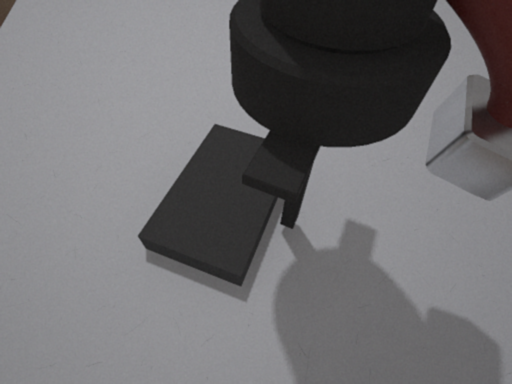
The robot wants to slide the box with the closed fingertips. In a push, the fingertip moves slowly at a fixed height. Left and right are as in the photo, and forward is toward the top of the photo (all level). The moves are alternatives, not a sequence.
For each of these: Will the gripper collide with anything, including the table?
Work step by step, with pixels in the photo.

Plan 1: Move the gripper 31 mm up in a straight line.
Path of the gripper's tip: (289, 220) to (294, 198)
Height above the table: 9 mm to 40 mm
Nothing is in the way.
Answer: No.

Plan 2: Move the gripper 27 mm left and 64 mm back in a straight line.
Path of the gripper's tip: (289, 220) to (254, 303)
Height above the table: 9 mm to 9 mm
Nothing is in the way.
Answer: No.

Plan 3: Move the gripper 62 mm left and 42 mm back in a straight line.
Path of the gripper's tip: (289, 220) to (205, 270)
Height above the table: 9 mm to 9 mm
After 19 mm, a finger hits the box at (260, 227).
Answer: Yes.

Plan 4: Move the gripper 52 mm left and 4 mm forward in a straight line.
Path of the gripper's tip: (289, 220) to (223, 214)
Height above the table: 9 mm to 9 mm
After 12 mm, a finger hits the box at (266, 213).
Answer: Yes.
